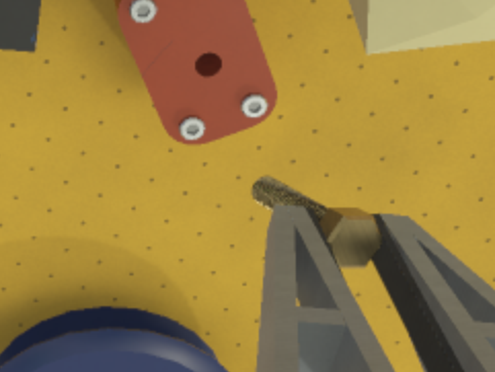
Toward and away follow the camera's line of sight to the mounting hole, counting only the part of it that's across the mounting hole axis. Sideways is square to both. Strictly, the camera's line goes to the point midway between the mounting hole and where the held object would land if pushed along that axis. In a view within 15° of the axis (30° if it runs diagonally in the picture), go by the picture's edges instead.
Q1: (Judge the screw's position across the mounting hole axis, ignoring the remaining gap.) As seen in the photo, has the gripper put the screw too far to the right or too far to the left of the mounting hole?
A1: It has put it too far to the right.
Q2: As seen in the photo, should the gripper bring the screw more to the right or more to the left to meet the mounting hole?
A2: It should bring it more to the left.
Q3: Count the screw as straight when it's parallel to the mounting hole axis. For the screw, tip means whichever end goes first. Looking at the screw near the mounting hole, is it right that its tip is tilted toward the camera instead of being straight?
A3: No
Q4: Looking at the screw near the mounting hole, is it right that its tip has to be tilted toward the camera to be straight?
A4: Yes
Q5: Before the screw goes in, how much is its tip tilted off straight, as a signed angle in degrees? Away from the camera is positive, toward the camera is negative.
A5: +11°
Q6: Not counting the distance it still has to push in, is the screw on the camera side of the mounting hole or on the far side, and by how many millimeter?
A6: On the far side, 1.1 mm.
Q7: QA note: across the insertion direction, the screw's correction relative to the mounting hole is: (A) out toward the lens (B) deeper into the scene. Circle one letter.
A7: A
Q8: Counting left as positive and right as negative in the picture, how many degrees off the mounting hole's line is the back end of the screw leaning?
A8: -19°
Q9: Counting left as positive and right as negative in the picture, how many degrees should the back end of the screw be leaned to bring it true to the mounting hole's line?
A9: 19°
